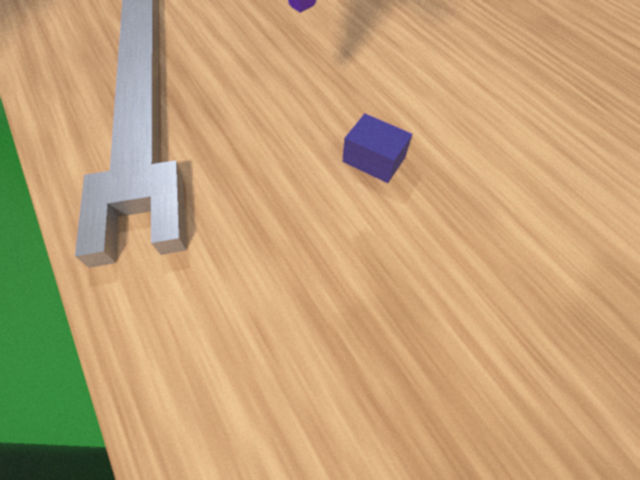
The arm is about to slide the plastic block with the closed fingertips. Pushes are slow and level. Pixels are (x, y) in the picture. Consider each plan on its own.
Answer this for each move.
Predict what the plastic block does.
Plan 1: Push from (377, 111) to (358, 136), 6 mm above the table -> It slides, and turns counterclockwise by about 30° (seen from above).
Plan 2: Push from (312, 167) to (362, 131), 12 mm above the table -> It slides, and turns clockwise by about 45° (seen from above).
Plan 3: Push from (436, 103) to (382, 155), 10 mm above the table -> It slides, and turns clockwise by about 40° (seen from above).
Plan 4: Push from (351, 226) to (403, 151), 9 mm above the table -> It slides, and turns counterclockwise by about 55° (seen from above).
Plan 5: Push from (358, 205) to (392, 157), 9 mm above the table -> It slides, and turns counterclockwise by about 35° (seen from above).
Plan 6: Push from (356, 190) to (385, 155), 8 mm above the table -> It slides, and turns counterclockwise by about 25° (seen from above).
